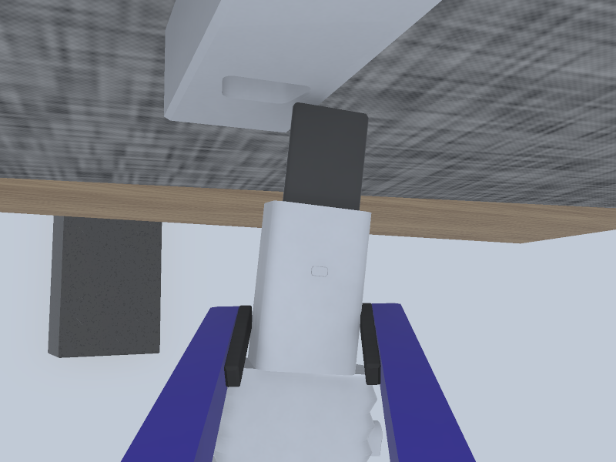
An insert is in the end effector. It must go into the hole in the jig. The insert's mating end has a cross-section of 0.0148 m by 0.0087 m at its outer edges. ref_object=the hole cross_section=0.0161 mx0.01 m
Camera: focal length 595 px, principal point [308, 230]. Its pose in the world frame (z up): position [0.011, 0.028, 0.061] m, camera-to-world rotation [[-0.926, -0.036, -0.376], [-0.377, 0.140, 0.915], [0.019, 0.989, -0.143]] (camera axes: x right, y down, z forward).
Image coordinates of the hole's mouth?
[261, 91]
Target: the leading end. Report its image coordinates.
[326, 112]
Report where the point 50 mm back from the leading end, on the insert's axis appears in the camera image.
[299, 373]
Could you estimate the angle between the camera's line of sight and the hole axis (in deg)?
69°
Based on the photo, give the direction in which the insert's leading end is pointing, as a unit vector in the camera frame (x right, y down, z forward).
[0.10, -0.99, 0.03]
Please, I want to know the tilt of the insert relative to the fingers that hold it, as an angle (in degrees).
65°
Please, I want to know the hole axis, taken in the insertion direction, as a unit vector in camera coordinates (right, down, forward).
[-0.02, -0.99, 0.14]
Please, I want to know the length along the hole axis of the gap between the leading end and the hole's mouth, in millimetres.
1.8 mm
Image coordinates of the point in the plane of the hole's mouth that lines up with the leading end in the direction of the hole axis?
[326, 103]
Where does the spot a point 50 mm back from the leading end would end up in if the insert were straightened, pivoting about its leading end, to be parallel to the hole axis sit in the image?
[333, 379]
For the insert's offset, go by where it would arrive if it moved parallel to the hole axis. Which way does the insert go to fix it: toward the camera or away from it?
Toward the camera, 6.9 mm.
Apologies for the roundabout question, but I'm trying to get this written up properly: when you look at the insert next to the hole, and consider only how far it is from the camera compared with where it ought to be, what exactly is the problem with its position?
It's too far from the camera
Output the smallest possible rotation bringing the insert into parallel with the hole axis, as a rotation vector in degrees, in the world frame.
[8, -4, 0]
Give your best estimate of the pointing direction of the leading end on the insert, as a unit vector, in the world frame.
[-0.07, -0.15, -0.99]
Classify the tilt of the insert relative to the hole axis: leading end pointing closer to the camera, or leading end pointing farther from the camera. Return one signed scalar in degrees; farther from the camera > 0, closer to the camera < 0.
-6
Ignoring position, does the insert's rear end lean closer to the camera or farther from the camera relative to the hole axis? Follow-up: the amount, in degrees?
farther, 6°
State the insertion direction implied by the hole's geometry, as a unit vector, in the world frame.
[0.00, 0.00, -1.00]
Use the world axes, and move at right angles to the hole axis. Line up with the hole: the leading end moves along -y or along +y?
-y
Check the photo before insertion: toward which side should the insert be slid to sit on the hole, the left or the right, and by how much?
The left, 12.0 mm
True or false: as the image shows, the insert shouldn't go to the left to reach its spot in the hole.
False
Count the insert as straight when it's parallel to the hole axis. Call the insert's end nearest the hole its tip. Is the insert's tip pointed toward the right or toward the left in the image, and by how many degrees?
Toward the right, 7°
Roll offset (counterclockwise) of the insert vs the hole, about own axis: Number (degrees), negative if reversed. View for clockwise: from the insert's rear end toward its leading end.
8
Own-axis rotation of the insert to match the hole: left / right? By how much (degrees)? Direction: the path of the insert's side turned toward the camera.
right, 8°
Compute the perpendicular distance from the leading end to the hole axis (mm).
13.9 mm
